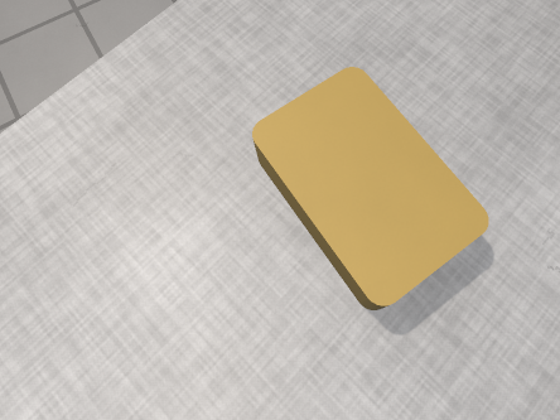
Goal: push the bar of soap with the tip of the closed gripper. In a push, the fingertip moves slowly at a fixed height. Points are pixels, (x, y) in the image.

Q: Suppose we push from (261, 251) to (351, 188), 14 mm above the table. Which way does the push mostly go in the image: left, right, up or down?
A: right

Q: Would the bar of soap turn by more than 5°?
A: No.
